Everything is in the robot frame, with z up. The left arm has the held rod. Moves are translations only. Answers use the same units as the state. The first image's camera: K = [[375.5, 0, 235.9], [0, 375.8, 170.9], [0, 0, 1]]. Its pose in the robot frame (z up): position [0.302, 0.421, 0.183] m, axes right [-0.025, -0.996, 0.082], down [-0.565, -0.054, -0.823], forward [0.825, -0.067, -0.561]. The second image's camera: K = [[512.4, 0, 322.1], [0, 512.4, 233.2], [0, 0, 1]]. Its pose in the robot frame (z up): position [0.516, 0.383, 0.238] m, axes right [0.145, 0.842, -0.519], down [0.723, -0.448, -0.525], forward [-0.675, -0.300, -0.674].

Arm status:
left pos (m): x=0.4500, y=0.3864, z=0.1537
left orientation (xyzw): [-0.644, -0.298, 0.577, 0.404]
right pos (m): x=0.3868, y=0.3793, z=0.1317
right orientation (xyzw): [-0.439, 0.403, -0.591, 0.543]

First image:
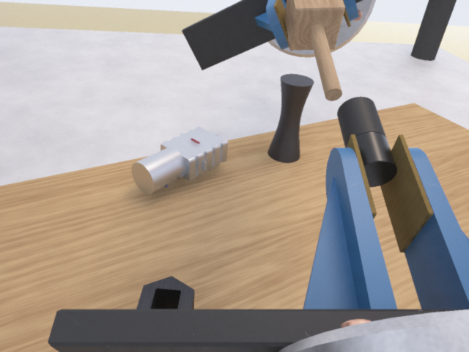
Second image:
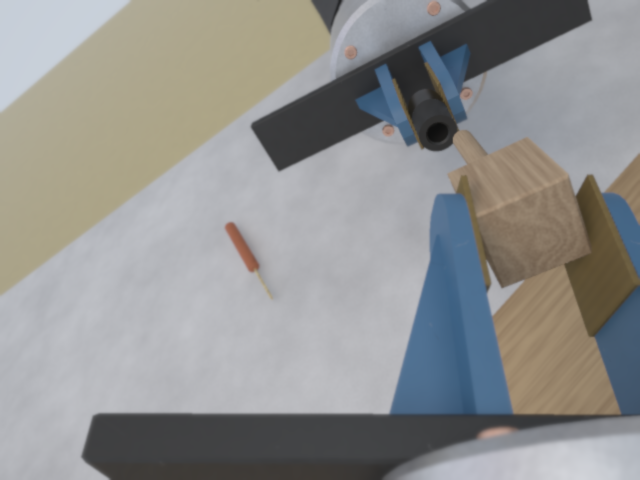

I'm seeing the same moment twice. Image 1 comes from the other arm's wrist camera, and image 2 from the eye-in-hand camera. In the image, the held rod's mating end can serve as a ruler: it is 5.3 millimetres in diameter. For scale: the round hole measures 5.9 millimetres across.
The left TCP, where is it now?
x=0.4500, y=0.3864, z=0.1537
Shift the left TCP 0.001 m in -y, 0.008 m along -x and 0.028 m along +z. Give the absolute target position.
x=0.4420, y=0.3854, z=0.1817
